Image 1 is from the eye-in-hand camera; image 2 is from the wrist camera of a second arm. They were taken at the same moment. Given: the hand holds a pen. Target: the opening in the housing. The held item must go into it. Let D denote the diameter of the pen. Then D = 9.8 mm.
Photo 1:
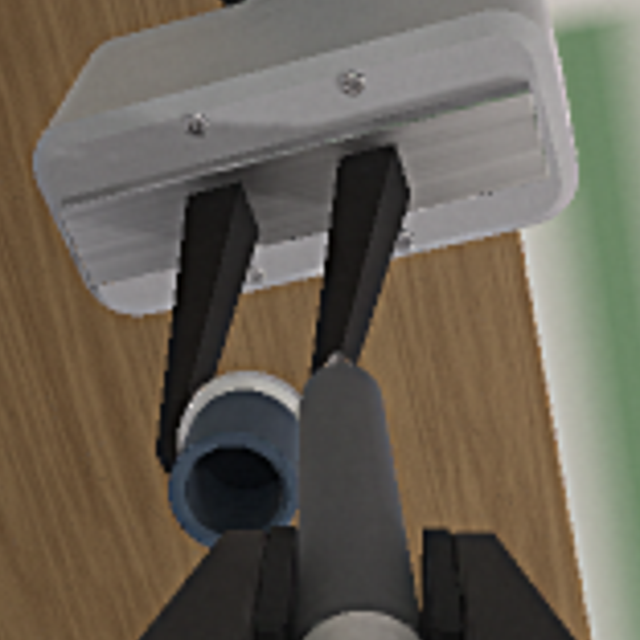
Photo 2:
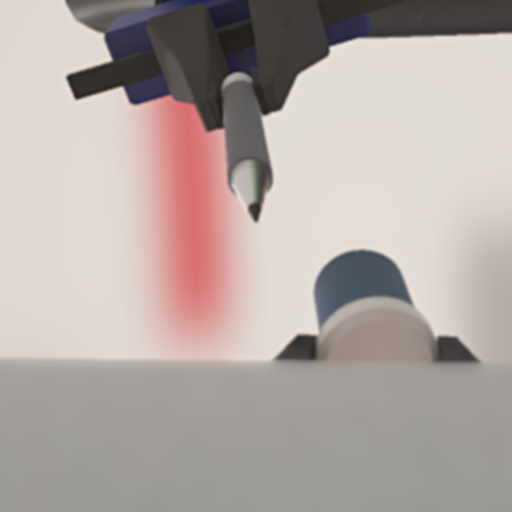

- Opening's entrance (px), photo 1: [233, 493]
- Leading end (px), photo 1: [337, 353]
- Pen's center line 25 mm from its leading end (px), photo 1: [341, 407]
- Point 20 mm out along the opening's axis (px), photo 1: [218, 549]
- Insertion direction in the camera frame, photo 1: [0.00, -0.29, 0.96]
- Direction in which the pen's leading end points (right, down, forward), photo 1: [-0.04, -0.29, 0.96]
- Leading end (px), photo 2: [256, 220]
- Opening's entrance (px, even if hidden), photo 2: [359, 290]
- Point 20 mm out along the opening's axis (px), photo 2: [348, 247]
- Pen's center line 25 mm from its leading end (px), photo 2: [250, 175]
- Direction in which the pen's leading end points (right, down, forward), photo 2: [0.16, 0.39, -0.91]
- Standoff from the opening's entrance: 0.0002 m
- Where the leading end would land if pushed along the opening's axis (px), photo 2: [256, 221]
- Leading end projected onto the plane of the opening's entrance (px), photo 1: [338, 353]
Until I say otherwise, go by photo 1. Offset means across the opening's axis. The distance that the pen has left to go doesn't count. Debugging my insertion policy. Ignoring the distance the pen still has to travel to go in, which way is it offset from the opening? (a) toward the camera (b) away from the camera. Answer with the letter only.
a
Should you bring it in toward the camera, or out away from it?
Out away from it
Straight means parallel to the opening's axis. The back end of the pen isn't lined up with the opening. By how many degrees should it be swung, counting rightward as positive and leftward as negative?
-2°
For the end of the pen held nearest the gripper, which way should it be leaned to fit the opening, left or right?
left
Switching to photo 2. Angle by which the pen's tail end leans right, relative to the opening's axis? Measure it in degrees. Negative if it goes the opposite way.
-2
